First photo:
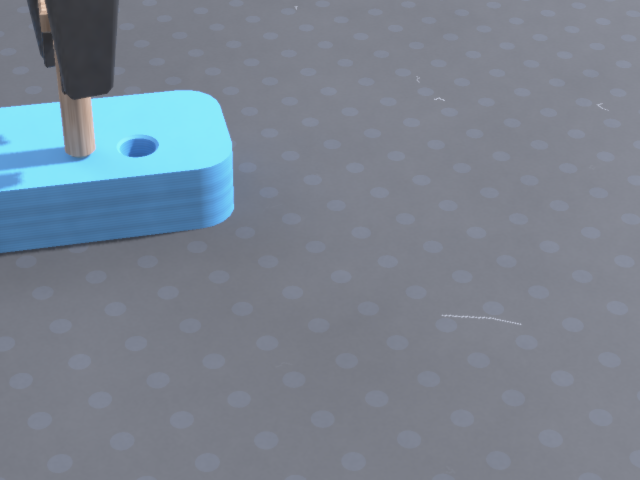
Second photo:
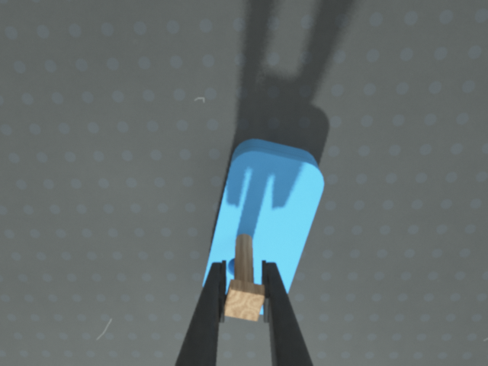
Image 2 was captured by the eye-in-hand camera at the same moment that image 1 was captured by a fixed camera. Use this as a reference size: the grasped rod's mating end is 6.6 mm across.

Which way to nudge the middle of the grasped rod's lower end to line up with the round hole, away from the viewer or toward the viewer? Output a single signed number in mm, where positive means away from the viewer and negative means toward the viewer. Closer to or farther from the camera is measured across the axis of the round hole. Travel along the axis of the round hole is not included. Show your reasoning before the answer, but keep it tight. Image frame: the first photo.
The first photo: tip at (80, 152), round hole at (137, 145)
The second photo: tip at (243, 240), round hole at (237, 266)
Let g be the gap along the axis, d the offset away from the first photo's camera, and s the offset to the right in the first photo
s ≈ -12.4 mm
In the first photo it looks -0.4 mm out along the axis: 0.84 g + 0.54 d + 0.02 s = -0.4
In the second photo it looks 1.3 mm across the axis (right is positive): 0.98 d - 0.18 s = 1.3
Solving: g = 0.4 mm, d = -1.0 mm
=> +1.0
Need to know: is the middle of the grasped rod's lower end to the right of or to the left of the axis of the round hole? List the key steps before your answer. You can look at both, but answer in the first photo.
Tip at (80, 152), round hole at (137, 145)
Gap along the axis ≈ 0.3 mm
Pushed straight in, it lands at (80, 153)
Its miss has a component of 57.5 px to the left
Scale that way ≈ 4.66 px/mm
Offset = 57.5 / 4.66 = 12.3 mm
=> left
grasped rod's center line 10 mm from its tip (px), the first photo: (76, 111)
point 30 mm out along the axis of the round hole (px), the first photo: (126, 21)
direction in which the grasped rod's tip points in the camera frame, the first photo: [-0.03, 0.82, 0.57]
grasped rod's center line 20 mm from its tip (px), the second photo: (243, 273)
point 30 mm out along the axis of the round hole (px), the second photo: (233, 322)
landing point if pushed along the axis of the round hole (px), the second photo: (243, 239)
